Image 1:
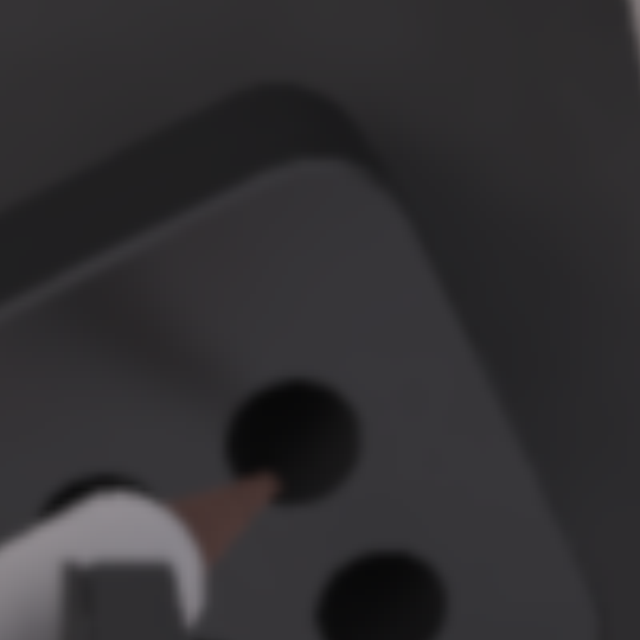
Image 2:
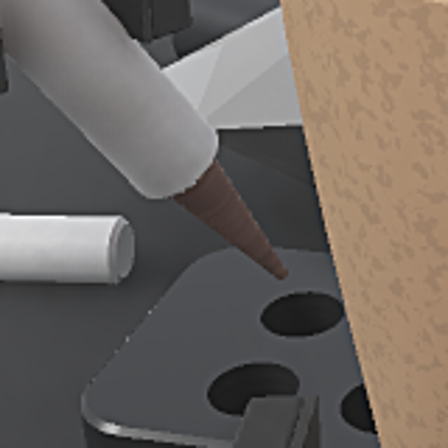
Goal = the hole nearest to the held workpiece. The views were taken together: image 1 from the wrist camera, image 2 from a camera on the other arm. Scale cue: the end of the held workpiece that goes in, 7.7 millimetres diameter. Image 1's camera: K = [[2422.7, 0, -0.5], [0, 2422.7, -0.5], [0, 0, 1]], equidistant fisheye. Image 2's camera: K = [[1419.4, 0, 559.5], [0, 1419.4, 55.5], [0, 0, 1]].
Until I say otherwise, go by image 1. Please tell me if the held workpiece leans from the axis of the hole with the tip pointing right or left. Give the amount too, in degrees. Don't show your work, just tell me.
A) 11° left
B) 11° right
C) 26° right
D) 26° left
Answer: C
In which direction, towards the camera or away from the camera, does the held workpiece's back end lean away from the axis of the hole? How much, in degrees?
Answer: 17° towards
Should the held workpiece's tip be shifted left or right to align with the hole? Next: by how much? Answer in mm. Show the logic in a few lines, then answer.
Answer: Tip at (268, 484), hole at (293, 443)
Gap along the axis ≈ 7.5 mm
Pushed straight in, it lands at (256, 447)
Its miss has a component of 36.7 px left
Scale that way ≈ 12.61 px/mm
Offset = 36.7 / 12.61 = 2.9 mm
=> 2.9 mm right
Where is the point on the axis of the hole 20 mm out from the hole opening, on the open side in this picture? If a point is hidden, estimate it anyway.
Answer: (331, 548)
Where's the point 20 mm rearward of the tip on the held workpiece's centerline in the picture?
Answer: (154, 556)
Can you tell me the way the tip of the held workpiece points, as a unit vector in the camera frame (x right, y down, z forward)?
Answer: [0.49, -0.08, 0.87]
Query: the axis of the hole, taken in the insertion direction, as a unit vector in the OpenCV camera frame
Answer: [-0.02, -0.21, 0.98]
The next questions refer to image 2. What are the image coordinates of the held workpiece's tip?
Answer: (283, 275)
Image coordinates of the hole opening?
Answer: (302, 314)
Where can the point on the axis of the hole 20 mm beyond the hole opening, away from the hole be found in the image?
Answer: (292, 181)
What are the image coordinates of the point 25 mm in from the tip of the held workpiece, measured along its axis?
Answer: (173, 156)
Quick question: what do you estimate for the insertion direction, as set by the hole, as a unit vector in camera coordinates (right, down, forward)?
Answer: [0.00, 0.92, 0.38]
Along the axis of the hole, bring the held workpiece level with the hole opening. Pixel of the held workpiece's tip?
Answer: (287, 324)
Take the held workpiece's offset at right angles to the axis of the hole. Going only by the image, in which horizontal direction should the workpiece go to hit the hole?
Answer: Rightward
